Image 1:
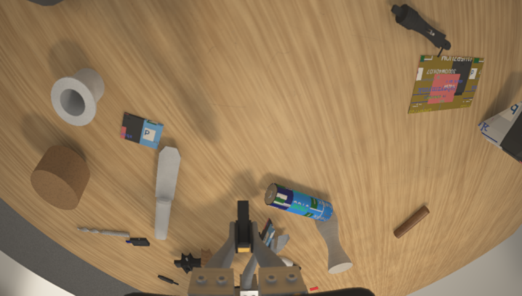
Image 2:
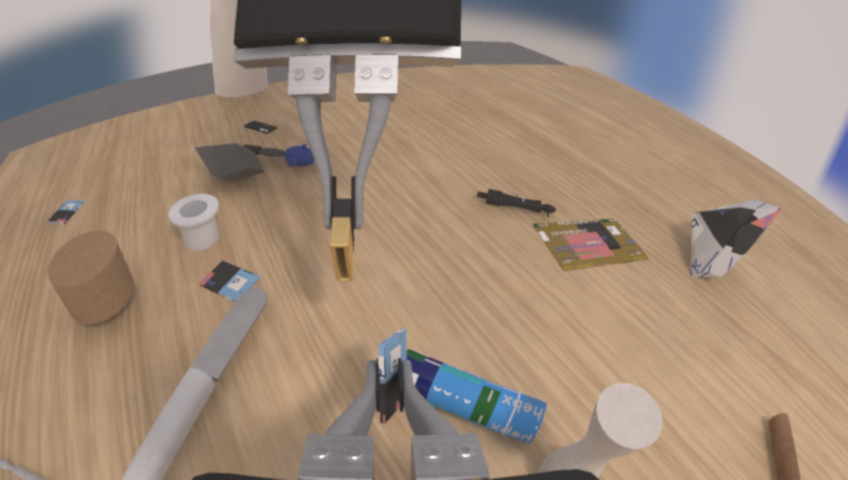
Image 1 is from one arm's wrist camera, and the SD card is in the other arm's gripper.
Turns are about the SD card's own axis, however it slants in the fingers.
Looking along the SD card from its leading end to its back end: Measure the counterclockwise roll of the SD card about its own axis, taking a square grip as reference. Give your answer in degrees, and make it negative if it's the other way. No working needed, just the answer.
-22

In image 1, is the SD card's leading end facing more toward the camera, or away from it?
toward

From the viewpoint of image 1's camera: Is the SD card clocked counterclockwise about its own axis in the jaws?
no

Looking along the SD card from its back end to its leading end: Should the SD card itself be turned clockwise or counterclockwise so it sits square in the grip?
clockwise

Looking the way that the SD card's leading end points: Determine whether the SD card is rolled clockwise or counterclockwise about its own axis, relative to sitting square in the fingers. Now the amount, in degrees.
counterclockwise, 22°
